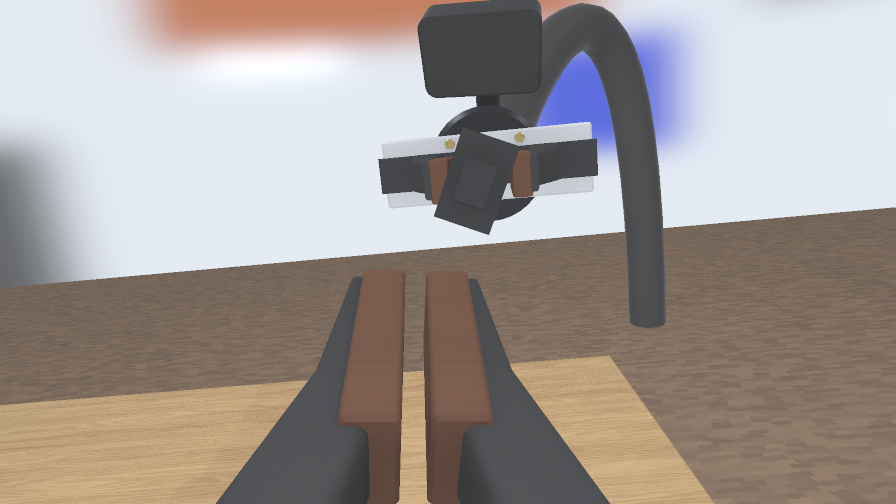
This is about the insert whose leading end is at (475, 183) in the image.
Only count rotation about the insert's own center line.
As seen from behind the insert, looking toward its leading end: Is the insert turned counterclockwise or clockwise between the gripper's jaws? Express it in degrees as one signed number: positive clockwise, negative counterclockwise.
-23.6
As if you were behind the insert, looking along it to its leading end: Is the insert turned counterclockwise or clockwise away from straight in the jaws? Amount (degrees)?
23.6° counterclockwise
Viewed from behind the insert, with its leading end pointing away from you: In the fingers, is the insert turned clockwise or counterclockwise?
counterclockwise
